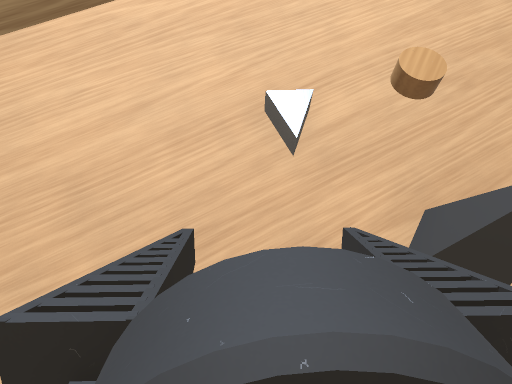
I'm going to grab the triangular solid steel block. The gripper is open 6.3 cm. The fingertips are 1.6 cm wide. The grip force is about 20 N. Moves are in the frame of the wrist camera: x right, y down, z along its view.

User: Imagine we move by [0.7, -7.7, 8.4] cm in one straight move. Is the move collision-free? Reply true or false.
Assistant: true
